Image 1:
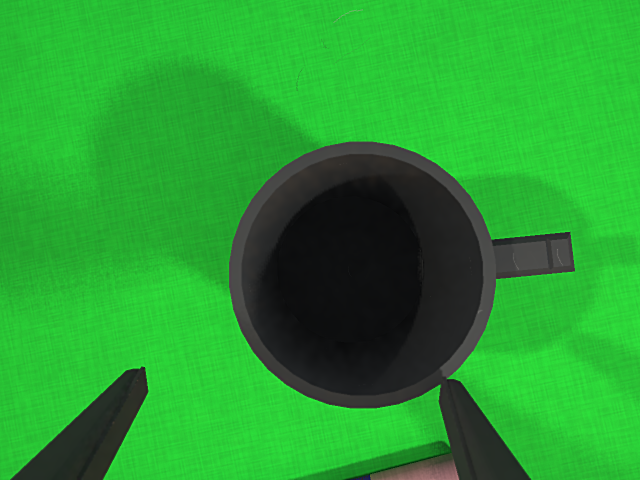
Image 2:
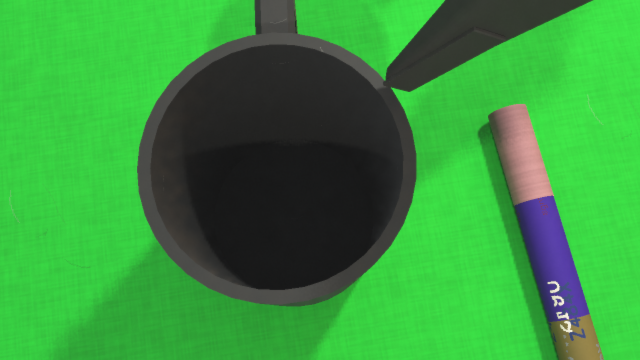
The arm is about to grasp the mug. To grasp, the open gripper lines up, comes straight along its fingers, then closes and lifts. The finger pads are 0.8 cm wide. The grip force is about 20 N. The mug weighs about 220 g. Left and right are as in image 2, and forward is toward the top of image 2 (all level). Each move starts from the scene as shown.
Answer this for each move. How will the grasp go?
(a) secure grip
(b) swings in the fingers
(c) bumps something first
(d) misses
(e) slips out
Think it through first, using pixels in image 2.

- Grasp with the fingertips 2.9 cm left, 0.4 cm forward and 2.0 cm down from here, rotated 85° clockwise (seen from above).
Open fingertips: (142, 233) and (417, 228)
Their height above the table: 8.1 cm
Way in: clear.
The fingers overlap it by 2.1 cm from their tips.
Width at the pads: 6.7 cm
Once gripped, the pads press on it about 20° from head-on.
Weight: about 220 g
Center of mass: (288, 182)
The pads can hold that.
Answer: a

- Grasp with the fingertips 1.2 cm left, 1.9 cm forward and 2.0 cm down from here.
Open fingertips: (329, 317) and (347, 52)
Their height above the table: 8.1 cm
Way in: clear.
The fingers overlap it by 2.1 cm from their tips.
Width at the pads: 6.7 cm
Once gripped, the pads press on it about 20° from head-on.
Weight: about 220 g
Center of mass: (288, 182)
The pads can hold that.
Answer: a
